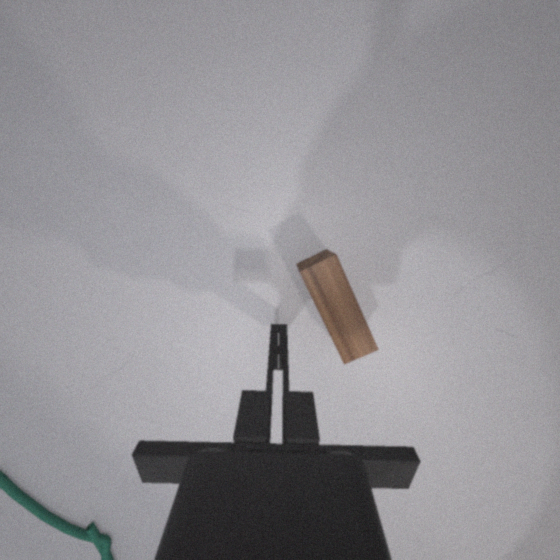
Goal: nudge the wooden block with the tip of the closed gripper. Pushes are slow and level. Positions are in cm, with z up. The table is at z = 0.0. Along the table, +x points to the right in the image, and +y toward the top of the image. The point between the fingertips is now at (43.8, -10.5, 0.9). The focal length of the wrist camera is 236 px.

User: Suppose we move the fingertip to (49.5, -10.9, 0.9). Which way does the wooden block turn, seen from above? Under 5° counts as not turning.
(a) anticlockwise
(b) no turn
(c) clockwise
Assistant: a
